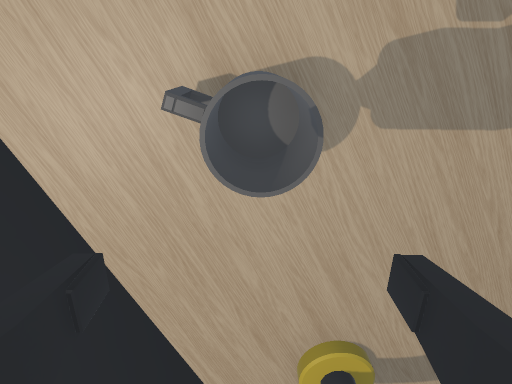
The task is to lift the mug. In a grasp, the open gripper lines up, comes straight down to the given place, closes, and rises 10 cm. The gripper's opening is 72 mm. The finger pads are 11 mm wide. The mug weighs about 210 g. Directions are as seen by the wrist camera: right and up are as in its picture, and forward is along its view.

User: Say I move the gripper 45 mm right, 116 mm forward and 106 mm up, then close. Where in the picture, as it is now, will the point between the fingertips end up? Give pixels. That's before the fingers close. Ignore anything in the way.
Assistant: [325, 53]

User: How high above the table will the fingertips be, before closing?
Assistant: 69 mm

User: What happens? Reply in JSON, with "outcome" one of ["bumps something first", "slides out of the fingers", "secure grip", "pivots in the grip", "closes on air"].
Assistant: {"outcome": "closes on air"}

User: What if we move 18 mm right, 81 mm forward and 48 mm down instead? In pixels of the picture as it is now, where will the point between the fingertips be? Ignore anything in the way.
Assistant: [287, 326]

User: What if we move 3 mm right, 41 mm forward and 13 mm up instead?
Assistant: [260, 210]
